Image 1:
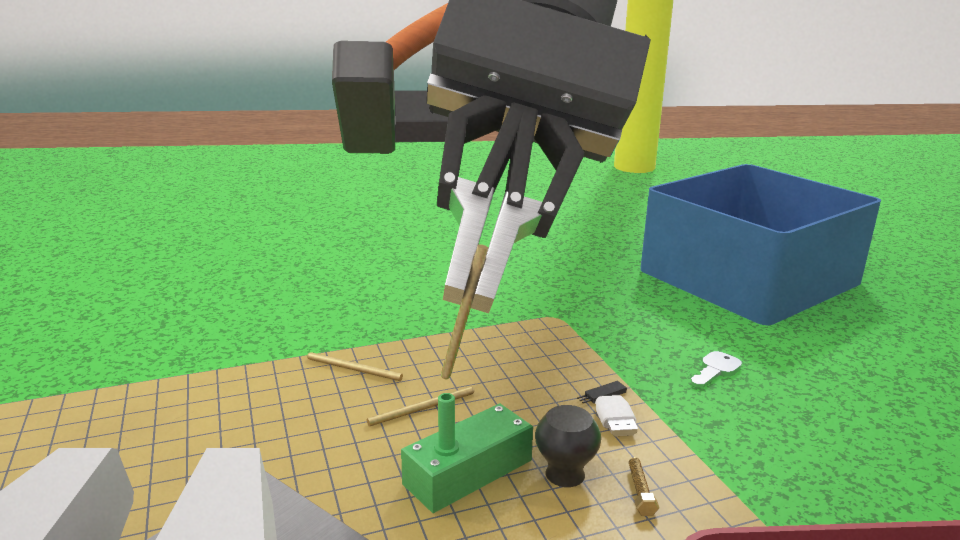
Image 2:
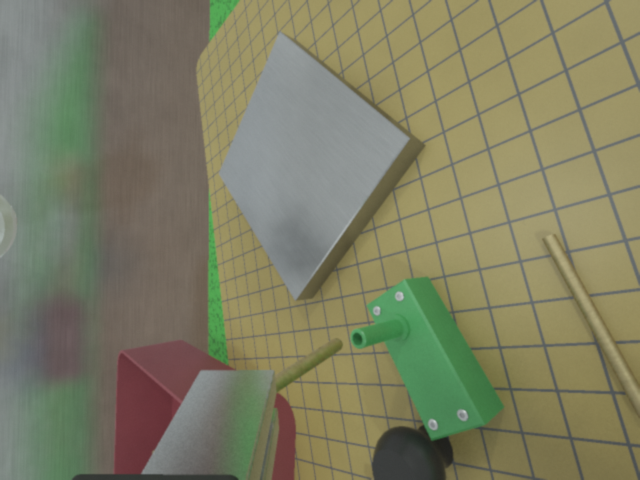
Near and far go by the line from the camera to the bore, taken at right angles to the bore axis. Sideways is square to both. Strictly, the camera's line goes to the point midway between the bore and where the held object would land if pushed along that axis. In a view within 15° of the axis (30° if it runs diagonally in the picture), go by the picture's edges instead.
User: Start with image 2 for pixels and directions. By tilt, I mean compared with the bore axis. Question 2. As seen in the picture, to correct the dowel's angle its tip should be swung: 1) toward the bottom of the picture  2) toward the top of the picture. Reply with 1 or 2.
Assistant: 1
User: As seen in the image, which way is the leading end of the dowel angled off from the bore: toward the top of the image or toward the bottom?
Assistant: top
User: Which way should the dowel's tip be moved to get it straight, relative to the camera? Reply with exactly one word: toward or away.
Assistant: away
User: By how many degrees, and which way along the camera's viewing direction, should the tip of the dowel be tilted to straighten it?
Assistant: 6° away from the camera
